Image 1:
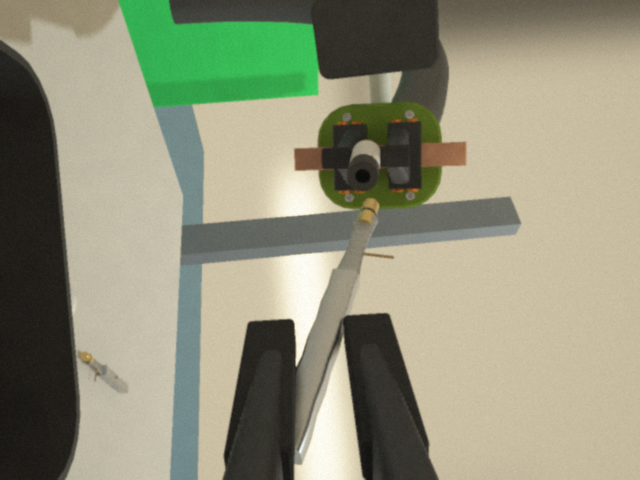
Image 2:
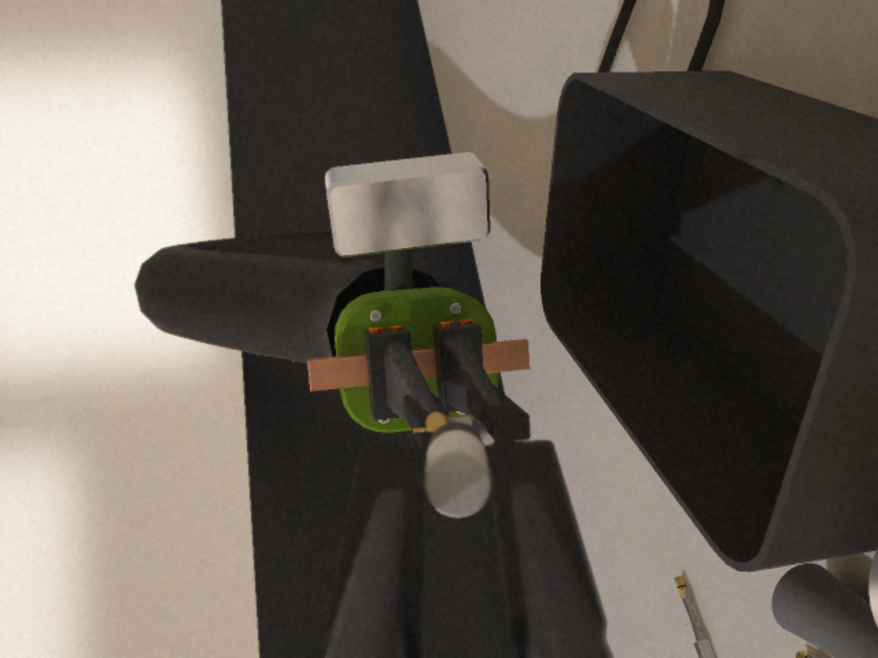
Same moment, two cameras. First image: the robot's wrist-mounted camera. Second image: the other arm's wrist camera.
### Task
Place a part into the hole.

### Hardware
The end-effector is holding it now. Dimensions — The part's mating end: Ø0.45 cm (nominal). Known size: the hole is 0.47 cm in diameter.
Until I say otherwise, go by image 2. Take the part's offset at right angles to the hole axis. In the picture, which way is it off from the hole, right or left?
left
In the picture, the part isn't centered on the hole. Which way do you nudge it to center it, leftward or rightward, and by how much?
Rightward, 4.0 mm
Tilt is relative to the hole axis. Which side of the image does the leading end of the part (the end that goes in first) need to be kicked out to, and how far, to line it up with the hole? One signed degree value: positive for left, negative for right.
-10°
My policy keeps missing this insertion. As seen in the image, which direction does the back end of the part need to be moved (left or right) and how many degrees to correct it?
Left, 10 degrees
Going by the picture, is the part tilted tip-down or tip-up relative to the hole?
tip-up
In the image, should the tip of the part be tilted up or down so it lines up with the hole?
down
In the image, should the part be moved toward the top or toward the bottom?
Bottom
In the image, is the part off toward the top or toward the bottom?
Top
